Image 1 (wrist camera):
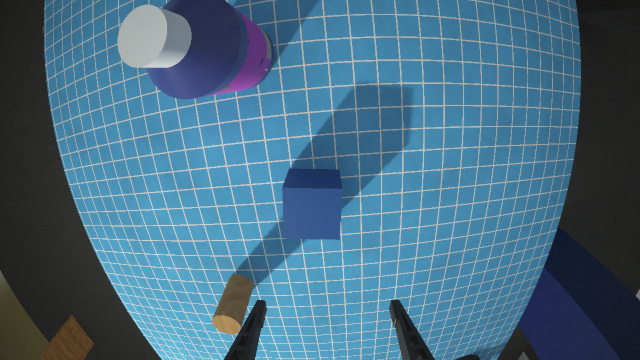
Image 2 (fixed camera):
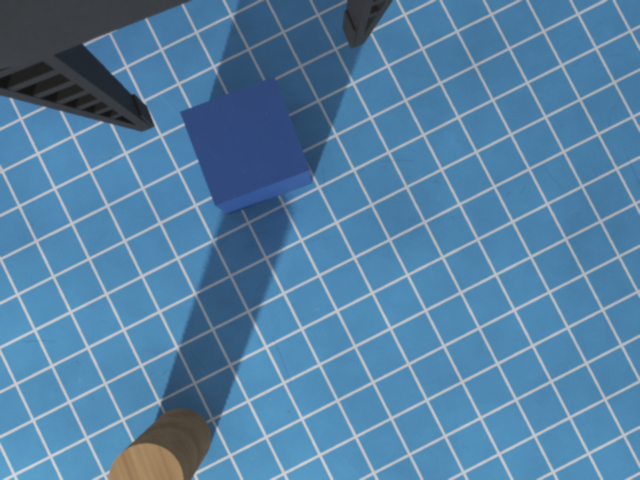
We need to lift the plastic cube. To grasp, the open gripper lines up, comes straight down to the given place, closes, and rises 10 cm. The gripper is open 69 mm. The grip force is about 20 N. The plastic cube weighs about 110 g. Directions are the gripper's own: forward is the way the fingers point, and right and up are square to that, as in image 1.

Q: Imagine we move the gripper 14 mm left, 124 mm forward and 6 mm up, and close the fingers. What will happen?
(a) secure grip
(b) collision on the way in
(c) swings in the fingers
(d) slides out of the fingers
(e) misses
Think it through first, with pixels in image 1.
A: Open fingertips: [275, 200] and [348, 201]
Their height above the table: 25 mm
Way in: clear.
The fingers overlap it by 25 mm from their tips.
Width at the pads: 49 mm
Once gripped, the pads press on it head-on.
Weight: about 110 g
Center of mass: [313, 202], 2 mm horizontally from the middle of where it's gripped
The pads can hold that.
Answer: a

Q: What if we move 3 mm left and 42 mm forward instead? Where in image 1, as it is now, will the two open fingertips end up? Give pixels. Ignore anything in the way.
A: [271, 260] and [373, 260]
